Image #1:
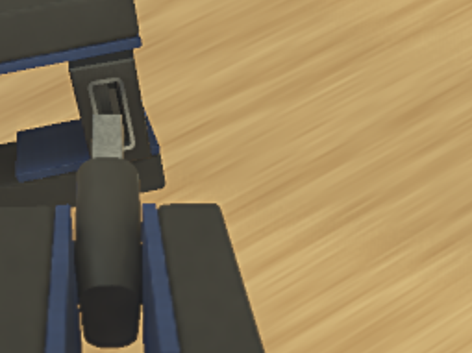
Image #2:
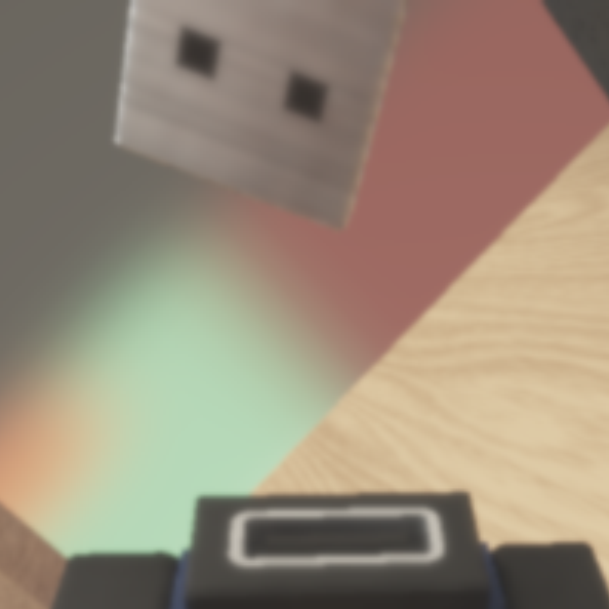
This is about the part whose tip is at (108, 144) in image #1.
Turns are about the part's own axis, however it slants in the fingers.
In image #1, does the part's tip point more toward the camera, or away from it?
Away

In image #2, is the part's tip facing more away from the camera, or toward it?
Away
